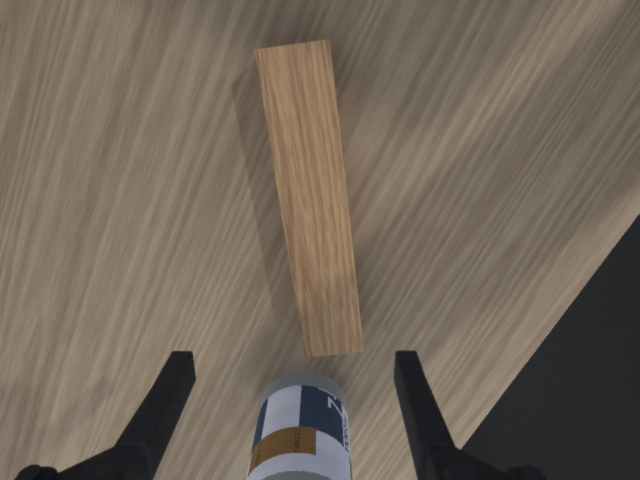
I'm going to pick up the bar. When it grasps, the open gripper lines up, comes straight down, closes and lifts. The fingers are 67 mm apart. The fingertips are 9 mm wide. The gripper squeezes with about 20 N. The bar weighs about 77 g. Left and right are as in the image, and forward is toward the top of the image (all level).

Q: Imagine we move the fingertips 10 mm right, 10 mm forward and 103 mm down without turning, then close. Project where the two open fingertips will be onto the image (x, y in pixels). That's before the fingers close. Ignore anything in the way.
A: (263, 236) and (384, 236)

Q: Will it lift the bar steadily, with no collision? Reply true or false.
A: true
